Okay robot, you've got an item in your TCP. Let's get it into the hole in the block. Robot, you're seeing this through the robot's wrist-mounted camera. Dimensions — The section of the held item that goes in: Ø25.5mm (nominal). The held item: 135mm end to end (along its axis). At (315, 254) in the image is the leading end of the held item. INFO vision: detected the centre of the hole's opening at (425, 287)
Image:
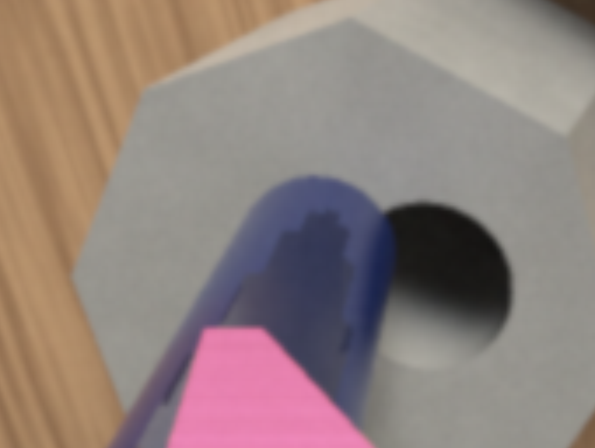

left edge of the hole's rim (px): (342, 276)
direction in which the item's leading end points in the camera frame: [0.19, -0.44, 0.88]
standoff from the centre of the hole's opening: 2.6 mm
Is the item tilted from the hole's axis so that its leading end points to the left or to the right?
left
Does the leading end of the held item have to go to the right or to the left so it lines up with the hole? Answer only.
right
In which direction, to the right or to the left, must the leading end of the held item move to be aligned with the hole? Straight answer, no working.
right
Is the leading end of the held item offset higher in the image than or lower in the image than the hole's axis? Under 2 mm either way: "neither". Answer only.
higher
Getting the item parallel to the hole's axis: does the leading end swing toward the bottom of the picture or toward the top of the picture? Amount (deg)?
3 degrees up
